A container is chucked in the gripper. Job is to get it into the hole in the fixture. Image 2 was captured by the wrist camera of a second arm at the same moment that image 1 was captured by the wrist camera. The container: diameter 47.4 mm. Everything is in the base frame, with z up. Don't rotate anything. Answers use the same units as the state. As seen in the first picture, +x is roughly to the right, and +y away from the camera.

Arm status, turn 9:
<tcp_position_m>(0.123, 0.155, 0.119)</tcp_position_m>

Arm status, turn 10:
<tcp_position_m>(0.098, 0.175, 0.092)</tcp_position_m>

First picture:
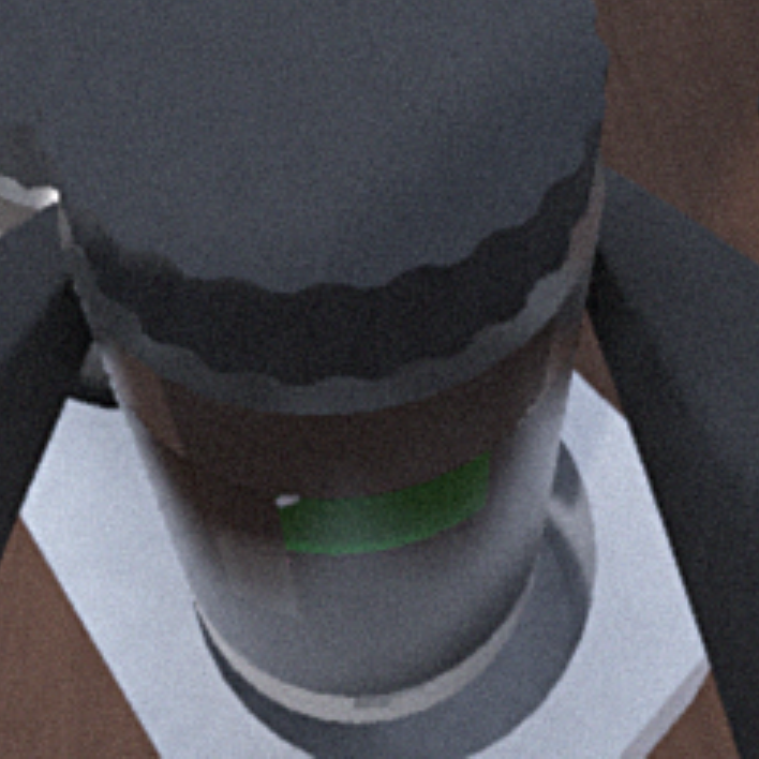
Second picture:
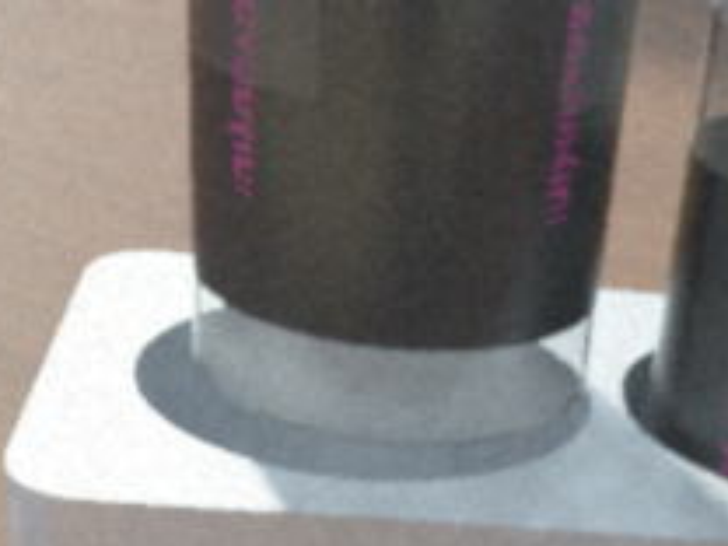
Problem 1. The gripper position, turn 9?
(0.123, 0.155, 0.119)

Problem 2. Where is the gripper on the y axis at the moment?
0.175

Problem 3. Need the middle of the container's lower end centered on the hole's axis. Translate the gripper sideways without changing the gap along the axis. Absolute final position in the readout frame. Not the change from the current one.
(0.102, 0.174, 0.092)

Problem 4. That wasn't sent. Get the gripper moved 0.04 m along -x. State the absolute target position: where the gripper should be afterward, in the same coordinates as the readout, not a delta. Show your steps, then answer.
Now at (0.098, 0.175, 0.092)
Move by (-0.040, 0.000, 0.000)
x: 0.098 - 0.040 = 0.058
y: 0.175 + 0.000 = 0.175
z: 0.092 + 0.000 = 0.092
So: (0.058, 0.175, 0.092)
